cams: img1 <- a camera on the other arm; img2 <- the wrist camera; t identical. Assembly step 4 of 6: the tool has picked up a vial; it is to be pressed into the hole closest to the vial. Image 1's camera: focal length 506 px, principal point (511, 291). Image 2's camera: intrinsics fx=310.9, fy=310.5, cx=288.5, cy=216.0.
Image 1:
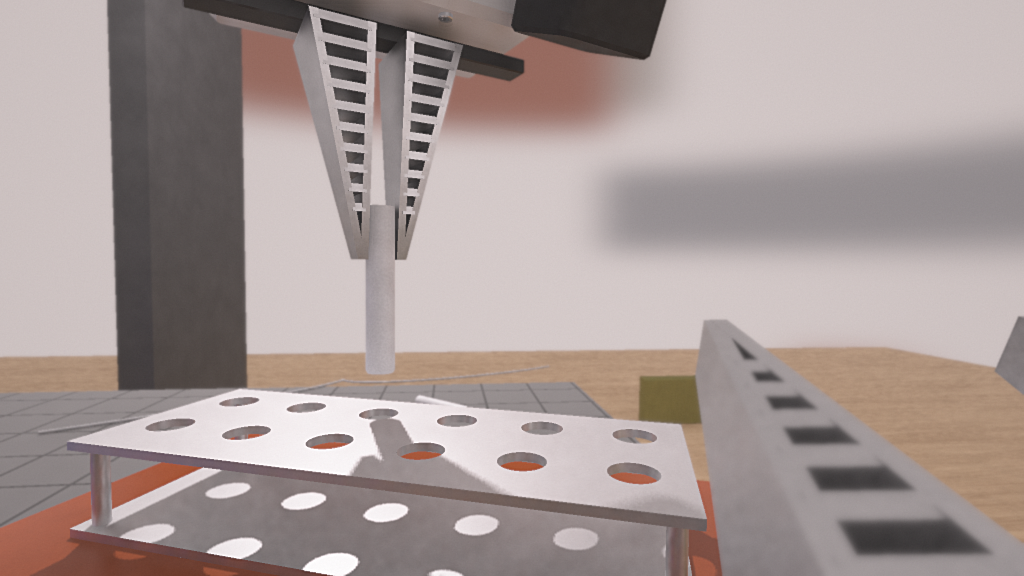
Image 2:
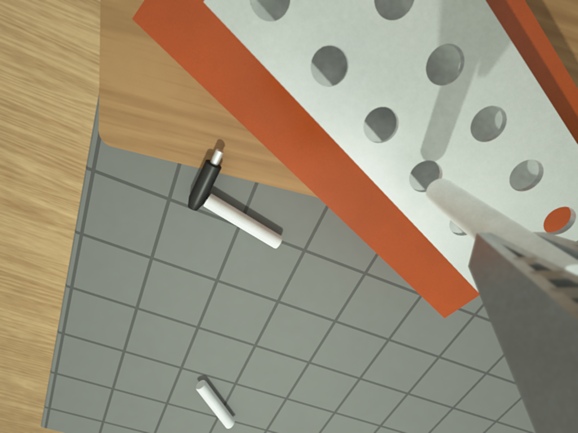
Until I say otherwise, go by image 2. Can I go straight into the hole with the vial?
Yes. It's lined up and straight, so guide it straight in.
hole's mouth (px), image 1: (378, 413)
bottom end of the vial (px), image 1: (380, 372)
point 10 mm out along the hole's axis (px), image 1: (378, 386)
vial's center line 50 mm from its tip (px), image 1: (380, 235)
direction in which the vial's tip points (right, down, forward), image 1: [-0.01, 1.00, 0.05]
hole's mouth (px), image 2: (425, 176)
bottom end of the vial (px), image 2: (438, 190)
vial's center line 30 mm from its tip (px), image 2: (483, 223)
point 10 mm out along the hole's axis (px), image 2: (436, 183)
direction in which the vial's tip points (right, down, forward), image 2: [0.00, -0.40, 0.92]
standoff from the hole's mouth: 15 mm
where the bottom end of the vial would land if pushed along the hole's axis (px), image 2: (423, 179)
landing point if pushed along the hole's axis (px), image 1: (380, 412)
